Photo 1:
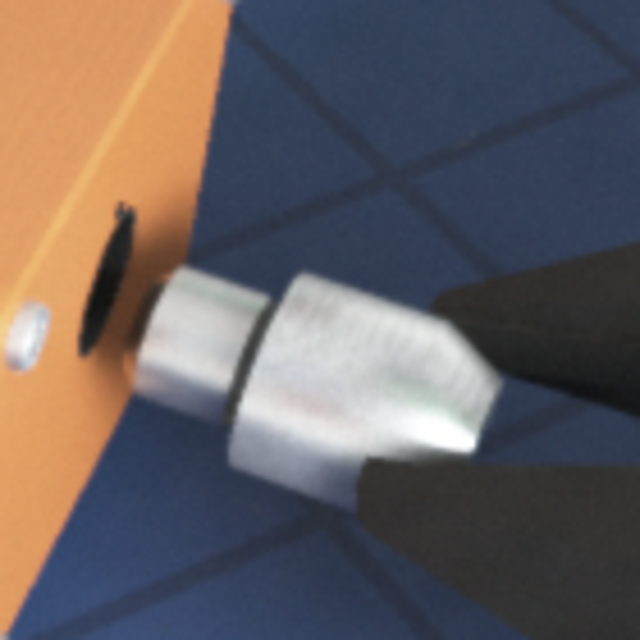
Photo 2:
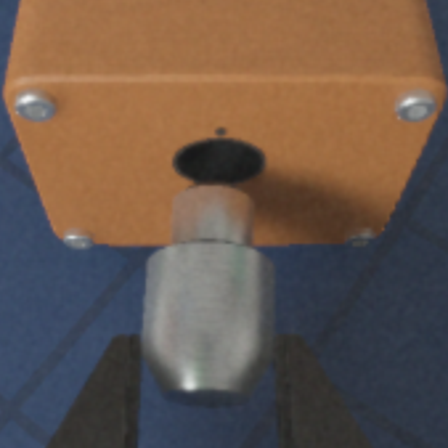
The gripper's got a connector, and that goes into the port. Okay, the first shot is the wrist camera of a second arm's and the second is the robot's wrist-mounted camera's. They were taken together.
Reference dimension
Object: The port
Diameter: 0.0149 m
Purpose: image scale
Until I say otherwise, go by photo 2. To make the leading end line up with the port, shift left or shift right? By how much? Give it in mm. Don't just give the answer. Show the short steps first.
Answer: Leading end at (213, 194), port at (219, 162)
Gap along the axis ≈ 4.6 mm
Pushed straight in, it lands at (213, 171)
Its miss has a component of 6.1 px left
Scale that way ≈ 5.67 px/mm
Offset = 6.1 / 5.67 = 1.1 mm
Final answer: 1.1 mm right
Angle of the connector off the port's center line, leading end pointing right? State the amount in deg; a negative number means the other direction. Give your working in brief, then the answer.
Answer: Leading end at (213, 194)
30 mm back along its center line: (207, 360)
If it were straight, that would be at (215, 361)
The difference has a component of 8.2 px left
At about 6.33 px/mm, that's 8.2 / 6.33 = 1.3 mm
Its rear end leans asin(1.3 / 30) = 2° that way, so its leading end points right
Final answer: 2
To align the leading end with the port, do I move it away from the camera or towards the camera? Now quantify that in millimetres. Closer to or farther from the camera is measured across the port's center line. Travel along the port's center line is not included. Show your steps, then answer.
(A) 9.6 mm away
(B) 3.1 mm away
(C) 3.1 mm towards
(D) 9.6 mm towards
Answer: Photo 2: leading end at (213, 194), port at (219, 162)
Photo 1: leading end at (142, 324), port at (106, 283)
Let g be the gap along the axis, d the offset away from photo 2's camera, and s the offset to the right in photo 2
s ≈ -1.1 mm
In photo 2 it looks 5.5 mm out along the axis: 0.86 g + 0.51 d = 5.5
In photo 1 it looks 2.9 mm across the axis (down is positive): 0.69 d - 0.72 s = 2.9
Solving: g = 4.6 mm, d = 3.1 mm
Final answer: C
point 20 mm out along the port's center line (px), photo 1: (291, 343)
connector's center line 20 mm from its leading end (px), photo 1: (324, 389)
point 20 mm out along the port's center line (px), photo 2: (221, 269)
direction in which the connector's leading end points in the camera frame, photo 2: [0.04, -0.84, 0.53]
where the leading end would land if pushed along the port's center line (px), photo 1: (100, 310)
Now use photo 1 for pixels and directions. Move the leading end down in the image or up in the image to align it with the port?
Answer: up
